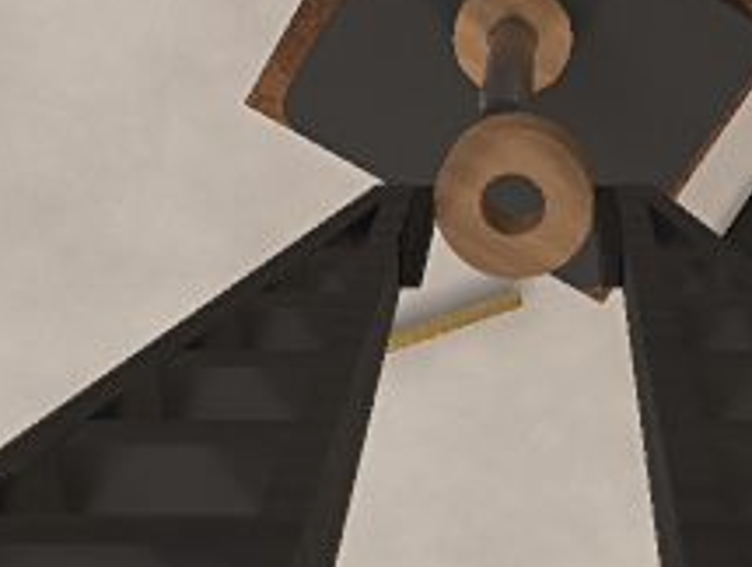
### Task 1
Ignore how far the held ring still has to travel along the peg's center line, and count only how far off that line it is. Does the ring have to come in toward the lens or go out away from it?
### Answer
in

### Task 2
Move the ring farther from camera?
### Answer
No

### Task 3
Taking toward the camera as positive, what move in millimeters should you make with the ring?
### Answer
5.6 mm

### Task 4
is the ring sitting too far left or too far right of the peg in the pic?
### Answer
too far right
